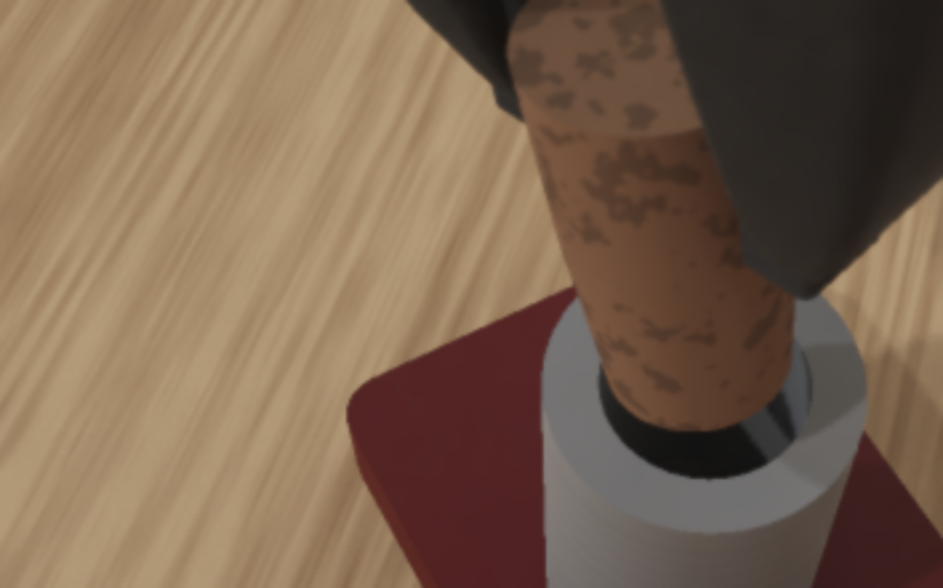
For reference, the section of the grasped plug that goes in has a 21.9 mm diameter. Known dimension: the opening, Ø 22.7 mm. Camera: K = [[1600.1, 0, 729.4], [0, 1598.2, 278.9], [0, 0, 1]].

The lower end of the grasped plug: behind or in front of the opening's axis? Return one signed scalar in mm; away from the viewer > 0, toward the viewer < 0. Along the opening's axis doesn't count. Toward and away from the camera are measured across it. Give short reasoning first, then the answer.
Tip at x=698, y=354, opening at x=705, y=382
Gap along the axis ≈ 11.1 mm
Pushed straight in, it lands at x=691, y=408
Its miss has a component of 28.2 px toward the viewer
Scale that way ≈ 8.33 px/mm
Offset = 28.2 / 8.33 = 3.4 mm
Answer: -3.4

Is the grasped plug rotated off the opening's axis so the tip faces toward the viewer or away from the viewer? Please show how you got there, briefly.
If it were straight, the grasped plug would be seen about 31° from end-on
It's seen about 38° from end-on
Its rear end leans 38 - 31 = 7° away from the viewer, so its tip points toward the viewer
Answer: Toward

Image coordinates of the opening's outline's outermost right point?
x=812, y=397

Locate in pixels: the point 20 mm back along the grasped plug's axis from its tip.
x=678, y=216

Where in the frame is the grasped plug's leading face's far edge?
x=710, y=283
